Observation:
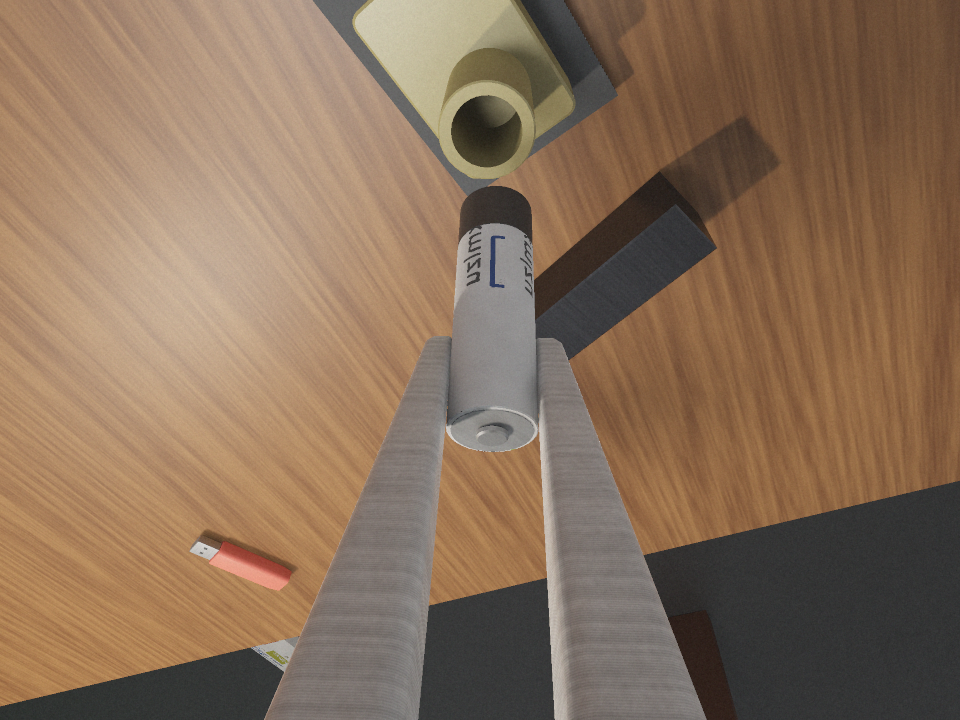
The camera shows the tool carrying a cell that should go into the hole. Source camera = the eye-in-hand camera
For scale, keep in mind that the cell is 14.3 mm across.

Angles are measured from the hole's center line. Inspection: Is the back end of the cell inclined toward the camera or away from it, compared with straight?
The back end is inclined 16° away from the camera.

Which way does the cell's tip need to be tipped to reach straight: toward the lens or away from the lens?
Away from the lens, by 16°.

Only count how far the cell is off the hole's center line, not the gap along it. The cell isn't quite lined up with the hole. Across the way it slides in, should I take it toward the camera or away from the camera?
toward

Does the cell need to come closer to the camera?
Yes.

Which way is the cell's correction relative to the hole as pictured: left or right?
Left

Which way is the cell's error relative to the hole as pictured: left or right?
Right
